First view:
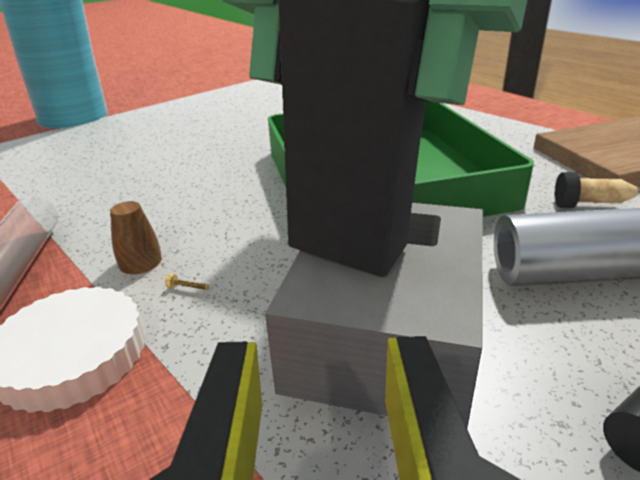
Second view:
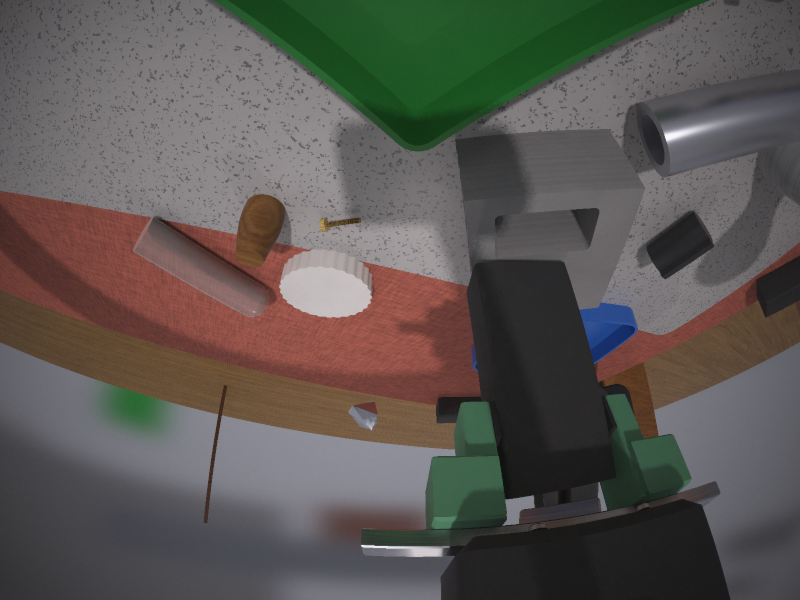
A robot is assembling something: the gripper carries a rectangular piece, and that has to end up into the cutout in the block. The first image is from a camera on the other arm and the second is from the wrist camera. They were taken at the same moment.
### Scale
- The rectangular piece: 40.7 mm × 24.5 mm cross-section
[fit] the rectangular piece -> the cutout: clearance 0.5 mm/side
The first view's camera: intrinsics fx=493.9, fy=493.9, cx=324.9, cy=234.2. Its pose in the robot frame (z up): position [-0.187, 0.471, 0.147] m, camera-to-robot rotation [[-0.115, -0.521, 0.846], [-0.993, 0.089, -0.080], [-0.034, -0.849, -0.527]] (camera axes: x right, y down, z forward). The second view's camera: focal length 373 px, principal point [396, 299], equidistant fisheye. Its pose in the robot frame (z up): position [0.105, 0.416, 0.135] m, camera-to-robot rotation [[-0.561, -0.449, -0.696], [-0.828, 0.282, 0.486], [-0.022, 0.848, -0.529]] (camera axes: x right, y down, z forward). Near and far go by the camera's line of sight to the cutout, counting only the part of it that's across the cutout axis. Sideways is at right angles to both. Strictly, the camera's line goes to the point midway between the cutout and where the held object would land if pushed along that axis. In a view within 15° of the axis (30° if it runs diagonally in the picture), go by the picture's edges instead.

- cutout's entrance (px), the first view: [389, 225]
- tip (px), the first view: [347, 244]
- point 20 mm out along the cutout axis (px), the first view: [390, 182]
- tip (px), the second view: [515, 278]
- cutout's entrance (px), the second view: [546, 233]
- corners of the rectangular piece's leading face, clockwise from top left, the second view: [475, 262], [566, 261], [547, 291], [465, 294]
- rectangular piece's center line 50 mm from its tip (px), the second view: [538, 388]
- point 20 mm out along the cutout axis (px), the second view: [557, 275]
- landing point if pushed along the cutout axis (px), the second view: [513, 271]
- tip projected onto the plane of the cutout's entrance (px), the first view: [347, 252]
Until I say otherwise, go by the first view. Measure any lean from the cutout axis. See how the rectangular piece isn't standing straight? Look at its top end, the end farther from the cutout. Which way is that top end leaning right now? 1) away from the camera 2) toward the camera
2
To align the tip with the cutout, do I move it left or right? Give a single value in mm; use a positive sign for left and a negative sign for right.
-16.5
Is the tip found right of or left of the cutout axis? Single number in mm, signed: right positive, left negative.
-16.5
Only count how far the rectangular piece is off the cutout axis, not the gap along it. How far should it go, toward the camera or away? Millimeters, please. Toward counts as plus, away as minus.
-20.9 mm
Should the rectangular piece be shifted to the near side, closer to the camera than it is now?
No
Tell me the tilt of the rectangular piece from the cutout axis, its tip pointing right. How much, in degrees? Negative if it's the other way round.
-3
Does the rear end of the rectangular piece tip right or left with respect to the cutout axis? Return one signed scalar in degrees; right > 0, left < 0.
3
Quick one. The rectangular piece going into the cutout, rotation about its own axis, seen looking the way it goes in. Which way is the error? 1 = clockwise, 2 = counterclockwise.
1
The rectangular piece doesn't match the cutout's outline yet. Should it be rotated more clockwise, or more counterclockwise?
It should be rotated more counterclockwise.
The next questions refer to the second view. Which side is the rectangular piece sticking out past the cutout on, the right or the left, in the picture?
left
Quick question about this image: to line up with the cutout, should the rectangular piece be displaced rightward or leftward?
It should be displaced rightward.
